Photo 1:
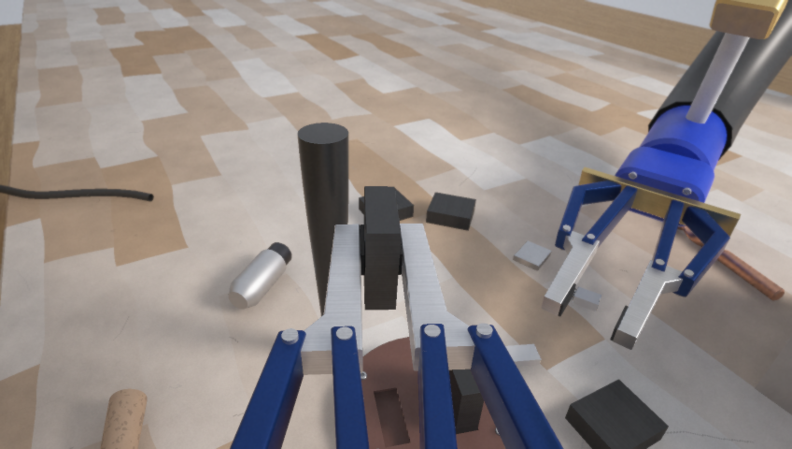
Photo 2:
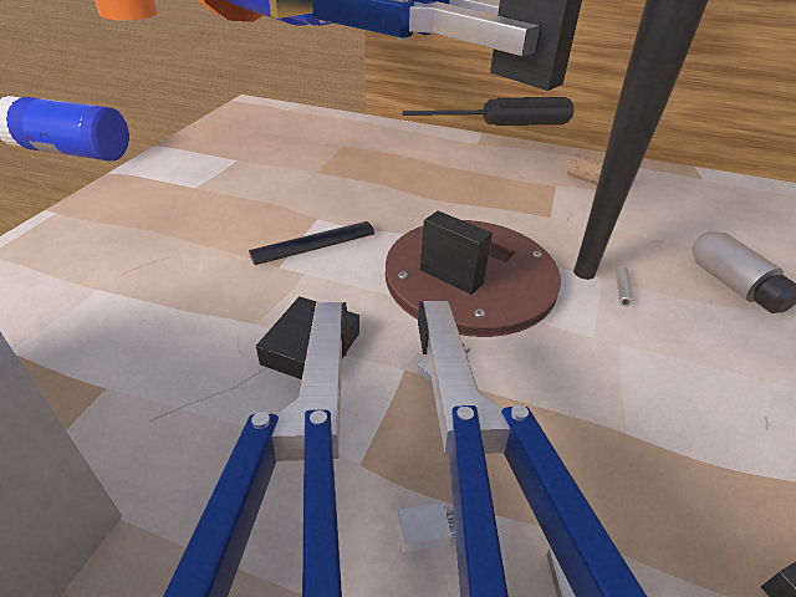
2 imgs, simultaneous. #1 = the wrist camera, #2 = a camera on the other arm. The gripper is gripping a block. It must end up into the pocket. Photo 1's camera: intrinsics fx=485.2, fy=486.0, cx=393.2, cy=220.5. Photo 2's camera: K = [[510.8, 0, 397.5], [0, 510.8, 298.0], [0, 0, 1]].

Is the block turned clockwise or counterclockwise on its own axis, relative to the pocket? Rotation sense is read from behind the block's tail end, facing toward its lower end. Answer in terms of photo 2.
clockwise

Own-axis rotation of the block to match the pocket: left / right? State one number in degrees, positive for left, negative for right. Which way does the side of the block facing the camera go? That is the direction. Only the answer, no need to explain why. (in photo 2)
-8

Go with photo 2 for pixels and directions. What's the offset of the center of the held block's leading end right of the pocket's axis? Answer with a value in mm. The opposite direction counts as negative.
5.0

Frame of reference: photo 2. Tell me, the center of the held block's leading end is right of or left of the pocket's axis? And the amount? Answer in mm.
right, 5.0 mm

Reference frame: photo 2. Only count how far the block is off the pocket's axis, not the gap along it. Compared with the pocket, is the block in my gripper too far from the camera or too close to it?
It's too far from the camera.

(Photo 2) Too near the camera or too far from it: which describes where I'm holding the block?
Too far from it.

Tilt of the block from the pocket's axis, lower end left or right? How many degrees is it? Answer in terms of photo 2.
0°
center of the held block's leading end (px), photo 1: (378, 282)
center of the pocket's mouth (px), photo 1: (391, 415)
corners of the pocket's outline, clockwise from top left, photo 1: (373, 391), (396, 387), (410, 442), (385, 447)
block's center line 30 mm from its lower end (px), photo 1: (380, 220)
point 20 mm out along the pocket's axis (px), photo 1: (392, 390)
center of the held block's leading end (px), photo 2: (525, 78)
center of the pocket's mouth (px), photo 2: (485, 246)
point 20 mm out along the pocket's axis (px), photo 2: (490, 215)
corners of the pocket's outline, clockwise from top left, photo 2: (455, 240), (466, 231), (516, 252), (505, 262)
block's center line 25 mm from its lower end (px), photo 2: (536, 16)
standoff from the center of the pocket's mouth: 87.5 mm
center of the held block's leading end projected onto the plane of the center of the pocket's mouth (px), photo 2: (495, 242)
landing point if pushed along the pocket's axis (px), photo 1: (376, 414)
